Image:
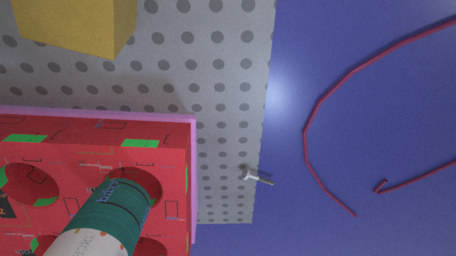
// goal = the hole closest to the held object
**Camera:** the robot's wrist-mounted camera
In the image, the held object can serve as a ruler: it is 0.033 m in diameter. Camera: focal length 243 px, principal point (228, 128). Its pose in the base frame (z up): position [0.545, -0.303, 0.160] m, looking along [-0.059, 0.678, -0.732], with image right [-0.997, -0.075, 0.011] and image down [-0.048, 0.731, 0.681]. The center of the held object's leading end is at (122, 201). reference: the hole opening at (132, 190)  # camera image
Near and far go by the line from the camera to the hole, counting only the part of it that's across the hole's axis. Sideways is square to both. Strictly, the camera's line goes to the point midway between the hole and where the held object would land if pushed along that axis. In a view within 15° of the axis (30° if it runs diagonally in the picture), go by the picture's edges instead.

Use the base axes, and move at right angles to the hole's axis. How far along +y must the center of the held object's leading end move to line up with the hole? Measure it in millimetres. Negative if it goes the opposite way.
-4.0

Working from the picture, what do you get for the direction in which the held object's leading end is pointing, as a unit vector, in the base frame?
[-0.01, 0.36, -0.93]

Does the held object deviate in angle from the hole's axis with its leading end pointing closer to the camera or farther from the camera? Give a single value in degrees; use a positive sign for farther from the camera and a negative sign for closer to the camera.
6

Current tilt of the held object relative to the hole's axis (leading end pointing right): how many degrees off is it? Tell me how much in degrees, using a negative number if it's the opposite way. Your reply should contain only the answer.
4

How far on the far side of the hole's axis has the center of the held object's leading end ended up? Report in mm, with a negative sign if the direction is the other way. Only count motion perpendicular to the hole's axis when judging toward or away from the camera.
5.7

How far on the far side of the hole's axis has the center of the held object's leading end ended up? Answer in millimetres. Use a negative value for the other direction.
5.7

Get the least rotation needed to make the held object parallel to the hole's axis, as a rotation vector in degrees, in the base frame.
[-7, -1, 0]

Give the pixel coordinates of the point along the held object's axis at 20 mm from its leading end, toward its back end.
(107, 227)

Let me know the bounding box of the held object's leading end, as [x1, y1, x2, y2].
[93, 177, 151, 223]

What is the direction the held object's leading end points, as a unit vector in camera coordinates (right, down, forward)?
[-0.02, -0.37, 0.93]

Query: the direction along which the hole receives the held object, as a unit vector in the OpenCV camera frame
[-0.03, -0.49, 0.87]

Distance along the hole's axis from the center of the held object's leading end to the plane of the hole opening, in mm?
5.2 mm

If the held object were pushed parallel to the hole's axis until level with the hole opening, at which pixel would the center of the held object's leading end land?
(125, 195)
